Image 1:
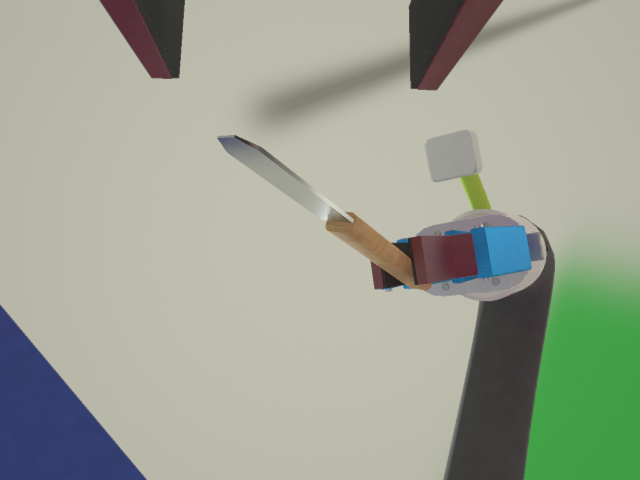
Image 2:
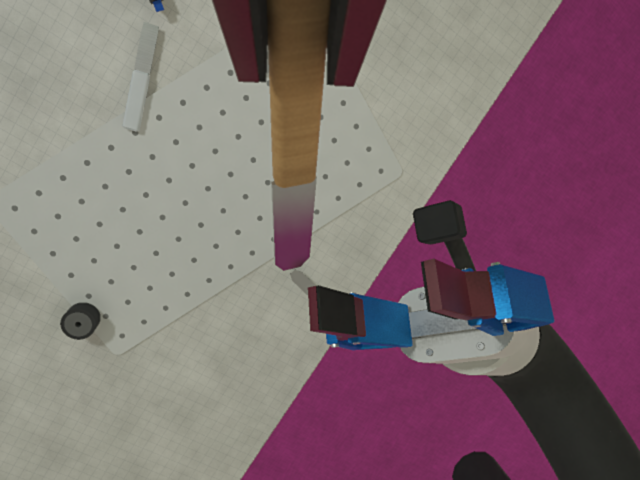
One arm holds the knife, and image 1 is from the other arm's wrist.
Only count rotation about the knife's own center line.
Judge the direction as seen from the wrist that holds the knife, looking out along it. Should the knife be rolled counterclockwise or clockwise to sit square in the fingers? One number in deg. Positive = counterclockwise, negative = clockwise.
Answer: -16.2
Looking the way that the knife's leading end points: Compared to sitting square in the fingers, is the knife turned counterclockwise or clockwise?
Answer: Counterclockwise
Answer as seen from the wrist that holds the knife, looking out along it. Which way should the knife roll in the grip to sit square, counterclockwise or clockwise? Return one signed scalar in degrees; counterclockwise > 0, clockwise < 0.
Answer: -16.2
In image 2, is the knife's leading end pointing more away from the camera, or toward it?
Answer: Away
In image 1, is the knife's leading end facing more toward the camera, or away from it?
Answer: Toward
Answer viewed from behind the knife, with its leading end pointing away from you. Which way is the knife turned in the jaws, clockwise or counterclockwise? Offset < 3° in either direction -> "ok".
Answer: Counterclockwise
